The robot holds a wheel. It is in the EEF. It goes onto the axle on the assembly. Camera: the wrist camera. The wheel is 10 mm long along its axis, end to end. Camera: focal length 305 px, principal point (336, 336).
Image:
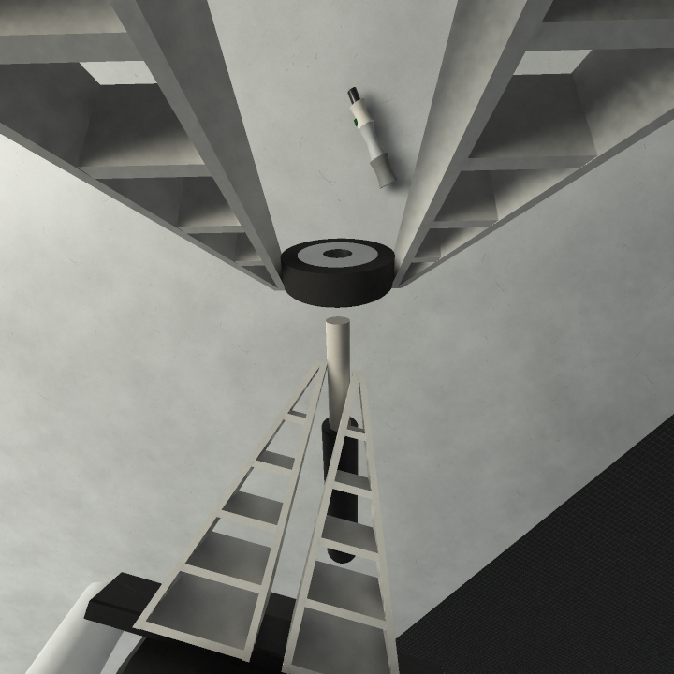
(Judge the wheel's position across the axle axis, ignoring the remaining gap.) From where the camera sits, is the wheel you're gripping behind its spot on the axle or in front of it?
In front
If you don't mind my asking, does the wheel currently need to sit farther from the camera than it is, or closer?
farther
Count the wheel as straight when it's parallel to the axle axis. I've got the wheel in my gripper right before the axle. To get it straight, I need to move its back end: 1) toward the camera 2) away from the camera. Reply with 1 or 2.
2
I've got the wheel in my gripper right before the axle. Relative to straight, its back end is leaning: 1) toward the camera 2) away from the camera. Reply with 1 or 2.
1
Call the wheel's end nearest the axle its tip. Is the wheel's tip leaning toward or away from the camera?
It's leaning away from the camera.
